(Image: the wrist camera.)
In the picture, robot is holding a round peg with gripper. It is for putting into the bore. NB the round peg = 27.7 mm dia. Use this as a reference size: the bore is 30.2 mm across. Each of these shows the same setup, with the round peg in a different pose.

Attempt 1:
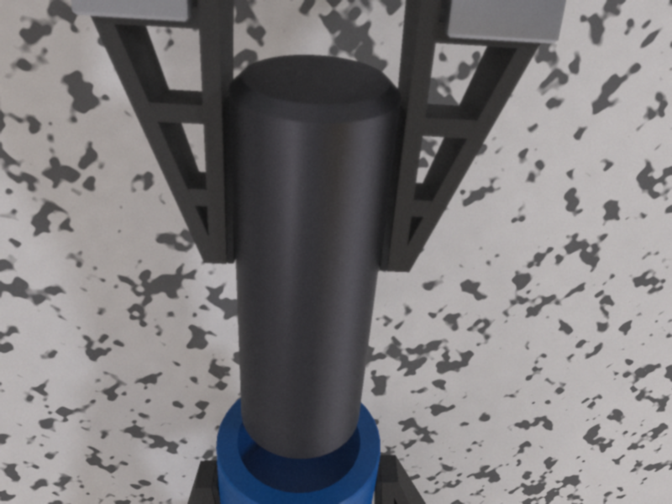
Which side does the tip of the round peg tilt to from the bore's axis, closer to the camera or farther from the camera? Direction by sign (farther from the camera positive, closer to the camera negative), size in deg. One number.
0
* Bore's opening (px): [299, 437]
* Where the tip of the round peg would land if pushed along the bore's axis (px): [299, 437]
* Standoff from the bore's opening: 0.88 cm

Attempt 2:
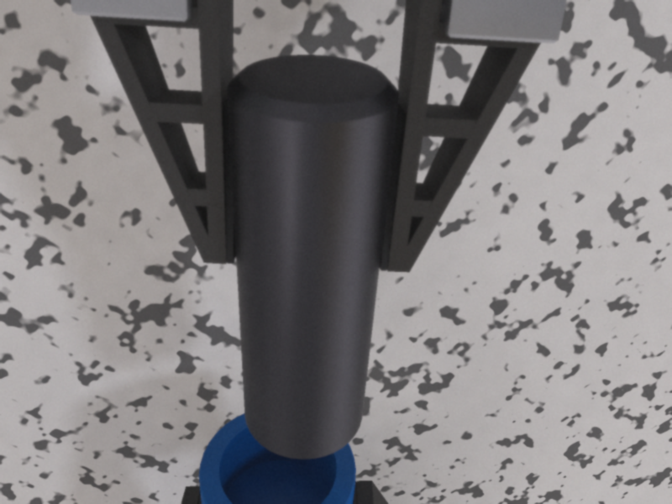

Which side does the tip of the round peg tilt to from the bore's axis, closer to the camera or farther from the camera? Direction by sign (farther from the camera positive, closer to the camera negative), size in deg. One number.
0
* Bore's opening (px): [278, 465]
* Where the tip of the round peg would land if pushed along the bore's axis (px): [301, 468]
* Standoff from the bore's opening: 2.11 cm

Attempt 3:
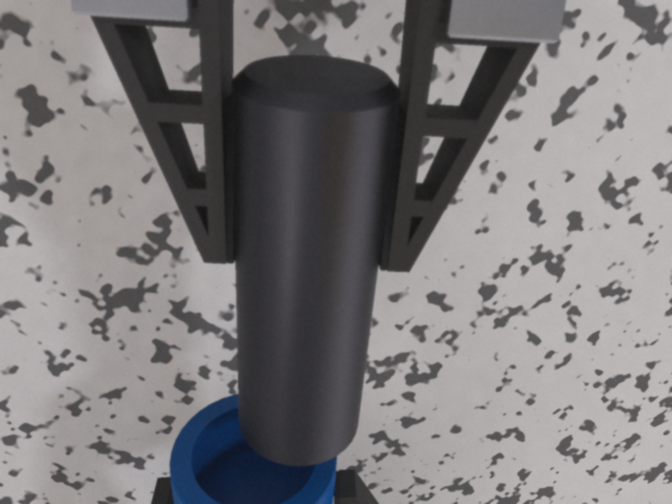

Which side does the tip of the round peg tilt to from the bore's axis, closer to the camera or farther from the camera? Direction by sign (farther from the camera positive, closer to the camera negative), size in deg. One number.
-2
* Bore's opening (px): [254, 453]
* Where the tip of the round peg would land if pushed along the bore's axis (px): [297, 453]
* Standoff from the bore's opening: 1.13 cm

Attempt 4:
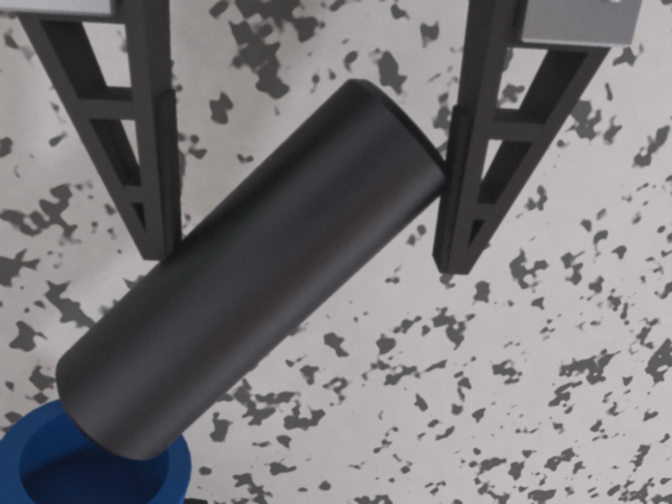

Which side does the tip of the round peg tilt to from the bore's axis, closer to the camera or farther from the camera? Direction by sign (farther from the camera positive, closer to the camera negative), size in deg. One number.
-10
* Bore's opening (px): [97, 459]
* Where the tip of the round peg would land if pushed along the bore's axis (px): [96, 462]
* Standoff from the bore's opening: 1.59 cm

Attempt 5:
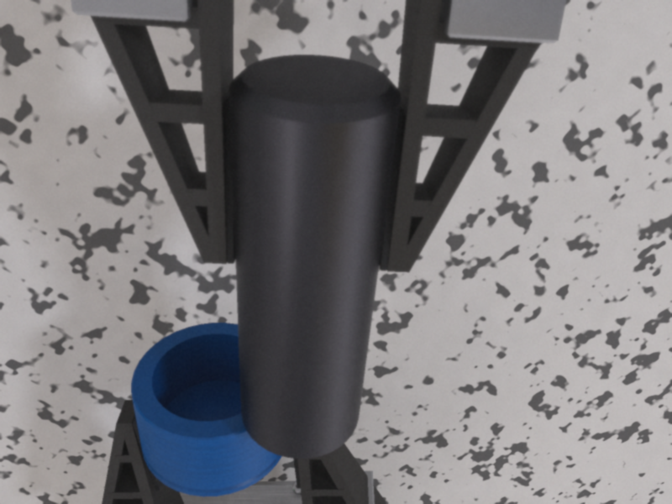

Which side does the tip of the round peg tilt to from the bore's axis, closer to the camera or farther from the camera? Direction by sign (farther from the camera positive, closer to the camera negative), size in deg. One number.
0
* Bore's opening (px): [212, 374]
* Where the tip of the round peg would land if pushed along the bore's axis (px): [300, 420]
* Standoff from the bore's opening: 0.23 cm
